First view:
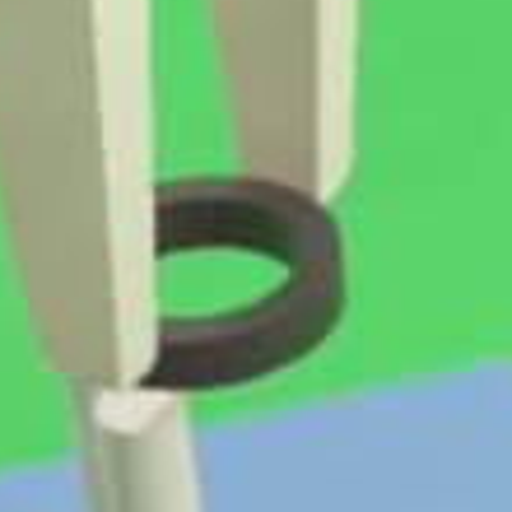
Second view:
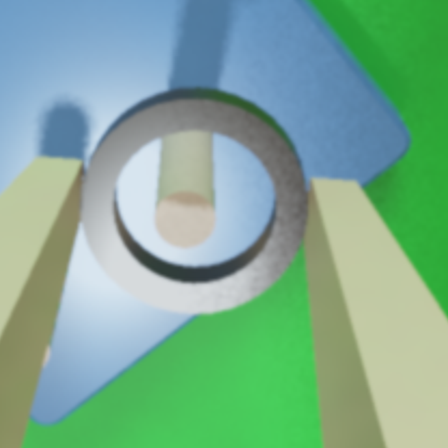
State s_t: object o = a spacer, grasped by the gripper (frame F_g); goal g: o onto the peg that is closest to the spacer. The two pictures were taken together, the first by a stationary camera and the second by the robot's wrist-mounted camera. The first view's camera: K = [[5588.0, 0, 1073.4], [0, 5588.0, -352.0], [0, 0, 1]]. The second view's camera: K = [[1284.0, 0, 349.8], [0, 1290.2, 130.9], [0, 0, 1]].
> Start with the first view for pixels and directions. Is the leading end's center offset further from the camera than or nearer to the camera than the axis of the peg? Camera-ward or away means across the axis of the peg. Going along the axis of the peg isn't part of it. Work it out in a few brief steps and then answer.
The first view: leading end at (200, 308), peg at (139, 405)
The second view: leading end at (196, 192), peg at (185, 219)
Let g be the gap along the axis, d the offset away from the first view's camera, and s the offset to the right in the first view
s ≈ 6.4 mm
In the first view it looks 7.5 mm out along the axis: 0.81 g + 0.59 d = 7.5
In the second view it looks 1.2 mm across the axis (right is positive): -0.81 d - 0.58 s = 1.2
Solving: g = 13.7 mm, d = -6.1 mm
=> nearer
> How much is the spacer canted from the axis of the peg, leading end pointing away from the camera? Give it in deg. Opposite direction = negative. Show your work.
Leading end at (200, 308)
10 mm back along its center line: (189, 212)
If it were straight, that would be at (187, 214)
The difference has a component of 1.0 px further from the camera
At about 6.5 px/mm, that's 1.0 / 6.5 = 0.2 mm
Its rear end leans asin(0.2 / 10) = 1° that way, so its leading end points nearer to the camera
=> -1
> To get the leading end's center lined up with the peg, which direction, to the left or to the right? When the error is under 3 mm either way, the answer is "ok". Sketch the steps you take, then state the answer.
Leading end at (200, 308), peg at (139, 405)
Gap along the axis ≈ 13.7 mm
Pushed straight on, it lands at (217, 433)
Its miss has a component of 73.5 px to the right
Scale that way ≈ 11.41 px/mm
Offset = 73.5 / 11.41 = 6.4 mm
=> left
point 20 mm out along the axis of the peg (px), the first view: (112, 221)
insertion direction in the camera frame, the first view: [0.04, 0.87, 0.49]
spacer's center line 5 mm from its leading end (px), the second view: (195, 207)
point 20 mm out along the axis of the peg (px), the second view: (183, 284)
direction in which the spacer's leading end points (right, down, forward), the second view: [-0.09, -0.29, 0.95]
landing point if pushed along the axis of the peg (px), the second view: (196, 155)
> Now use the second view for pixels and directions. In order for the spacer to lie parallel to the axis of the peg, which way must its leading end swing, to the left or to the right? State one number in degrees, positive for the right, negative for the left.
-2
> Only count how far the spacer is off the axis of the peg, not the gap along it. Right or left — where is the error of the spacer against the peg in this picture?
Right
